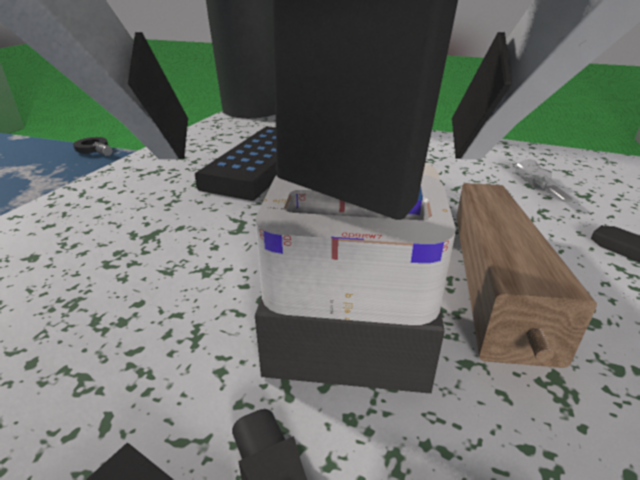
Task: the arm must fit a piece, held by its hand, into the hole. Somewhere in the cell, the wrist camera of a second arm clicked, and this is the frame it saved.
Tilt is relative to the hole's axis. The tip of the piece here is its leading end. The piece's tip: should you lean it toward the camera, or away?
toward
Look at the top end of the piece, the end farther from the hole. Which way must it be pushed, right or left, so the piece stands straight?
Left
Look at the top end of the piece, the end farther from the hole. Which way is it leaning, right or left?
Right
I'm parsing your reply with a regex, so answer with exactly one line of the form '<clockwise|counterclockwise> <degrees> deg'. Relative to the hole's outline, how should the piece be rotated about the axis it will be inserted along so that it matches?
counterclockwise 25 deg
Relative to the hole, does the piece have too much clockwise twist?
Yes.
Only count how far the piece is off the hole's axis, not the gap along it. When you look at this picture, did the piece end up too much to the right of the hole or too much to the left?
left
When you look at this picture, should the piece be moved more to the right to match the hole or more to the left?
right
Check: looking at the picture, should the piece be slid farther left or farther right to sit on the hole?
Farther right
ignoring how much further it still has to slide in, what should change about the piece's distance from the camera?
make it farther
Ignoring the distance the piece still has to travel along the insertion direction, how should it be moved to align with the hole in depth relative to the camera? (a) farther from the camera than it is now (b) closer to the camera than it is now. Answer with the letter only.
a
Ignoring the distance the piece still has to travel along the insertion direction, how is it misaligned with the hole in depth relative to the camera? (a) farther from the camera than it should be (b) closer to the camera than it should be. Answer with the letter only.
b
